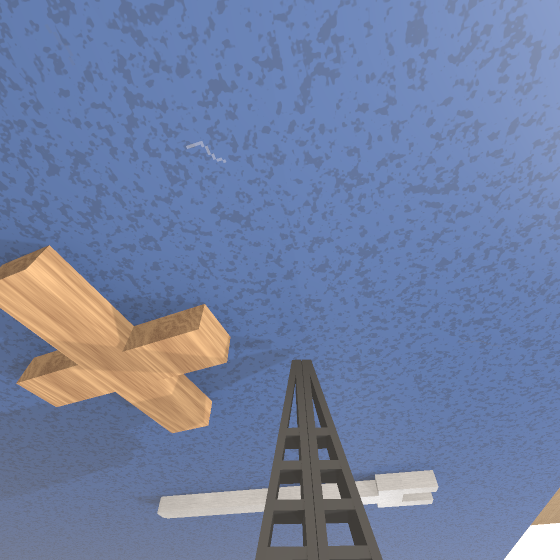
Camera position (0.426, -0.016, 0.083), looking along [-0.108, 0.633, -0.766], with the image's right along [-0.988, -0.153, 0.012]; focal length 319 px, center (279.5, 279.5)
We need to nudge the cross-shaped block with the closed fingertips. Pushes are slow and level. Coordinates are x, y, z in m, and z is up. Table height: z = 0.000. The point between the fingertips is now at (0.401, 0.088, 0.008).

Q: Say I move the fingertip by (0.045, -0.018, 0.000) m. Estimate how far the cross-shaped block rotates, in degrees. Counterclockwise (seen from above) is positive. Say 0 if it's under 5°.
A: 16

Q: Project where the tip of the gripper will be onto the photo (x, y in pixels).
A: (181, 321)

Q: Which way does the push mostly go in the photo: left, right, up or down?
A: left

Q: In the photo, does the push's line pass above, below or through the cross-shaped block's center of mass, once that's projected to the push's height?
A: Above it
